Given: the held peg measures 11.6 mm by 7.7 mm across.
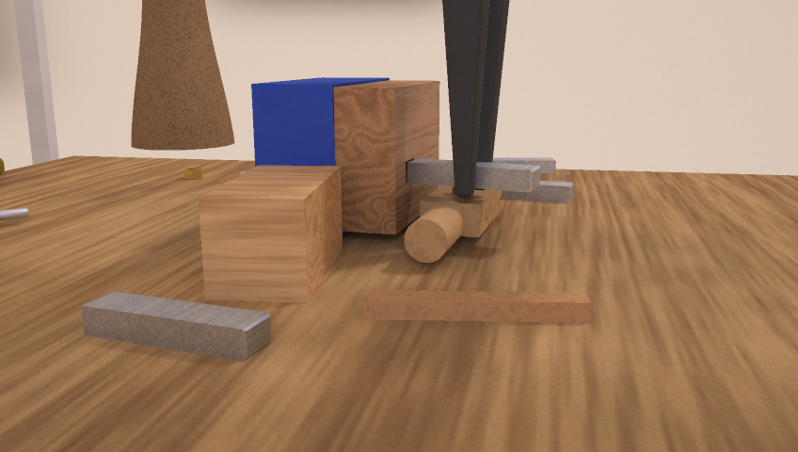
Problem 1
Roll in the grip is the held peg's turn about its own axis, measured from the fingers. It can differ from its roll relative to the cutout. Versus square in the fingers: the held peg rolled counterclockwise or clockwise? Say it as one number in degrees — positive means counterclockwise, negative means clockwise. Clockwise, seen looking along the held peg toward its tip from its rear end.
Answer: 0
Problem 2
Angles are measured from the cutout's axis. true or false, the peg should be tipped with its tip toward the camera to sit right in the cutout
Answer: true
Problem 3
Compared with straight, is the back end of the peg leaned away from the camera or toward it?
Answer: Toward the camera
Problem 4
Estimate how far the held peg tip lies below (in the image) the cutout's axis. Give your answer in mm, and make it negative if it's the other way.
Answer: 0
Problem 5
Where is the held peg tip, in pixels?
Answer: [412, 170]
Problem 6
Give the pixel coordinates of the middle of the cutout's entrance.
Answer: [409, 170]
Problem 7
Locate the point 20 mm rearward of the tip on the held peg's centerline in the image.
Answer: [462, 173]
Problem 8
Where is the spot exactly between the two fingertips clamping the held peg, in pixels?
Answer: [473, 192]
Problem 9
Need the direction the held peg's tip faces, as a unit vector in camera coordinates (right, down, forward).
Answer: [-0.91, -0.09, 0.41]
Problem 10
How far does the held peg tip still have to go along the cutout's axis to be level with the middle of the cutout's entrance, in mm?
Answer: 1 mm
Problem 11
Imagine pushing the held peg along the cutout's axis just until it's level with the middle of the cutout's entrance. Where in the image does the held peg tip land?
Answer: [409, 170]
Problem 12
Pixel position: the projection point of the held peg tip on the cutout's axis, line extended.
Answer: [412, 170]
